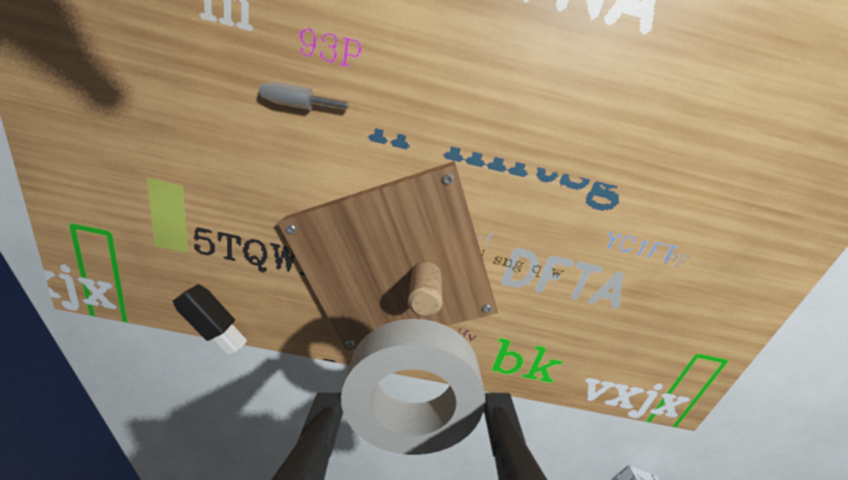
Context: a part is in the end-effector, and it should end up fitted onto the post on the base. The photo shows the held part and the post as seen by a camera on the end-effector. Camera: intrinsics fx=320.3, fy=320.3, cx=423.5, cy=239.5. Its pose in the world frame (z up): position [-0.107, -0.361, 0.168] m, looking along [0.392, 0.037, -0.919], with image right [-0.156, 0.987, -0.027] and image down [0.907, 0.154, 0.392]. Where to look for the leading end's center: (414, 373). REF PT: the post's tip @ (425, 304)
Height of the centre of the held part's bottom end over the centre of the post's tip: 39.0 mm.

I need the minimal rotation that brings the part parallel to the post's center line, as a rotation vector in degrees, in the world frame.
[1, 3, 0]

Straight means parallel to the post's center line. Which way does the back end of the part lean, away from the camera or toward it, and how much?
Toward the camera, 3 degrees.

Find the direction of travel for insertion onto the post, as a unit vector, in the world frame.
[0.00, 0.00, -1.00]

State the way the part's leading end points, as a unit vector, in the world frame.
[0.06, -0.02, -1.00]

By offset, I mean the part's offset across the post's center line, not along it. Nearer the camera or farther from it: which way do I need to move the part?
Nearer the camera.

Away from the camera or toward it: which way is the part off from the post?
away
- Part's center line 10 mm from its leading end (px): (413, 395)
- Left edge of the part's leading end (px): (350, 370)
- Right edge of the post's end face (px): (438, 305)
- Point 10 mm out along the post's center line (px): (424, 317)
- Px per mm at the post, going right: 2.1
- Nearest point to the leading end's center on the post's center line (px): (422, 367)
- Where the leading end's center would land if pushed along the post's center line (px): (418, 309)
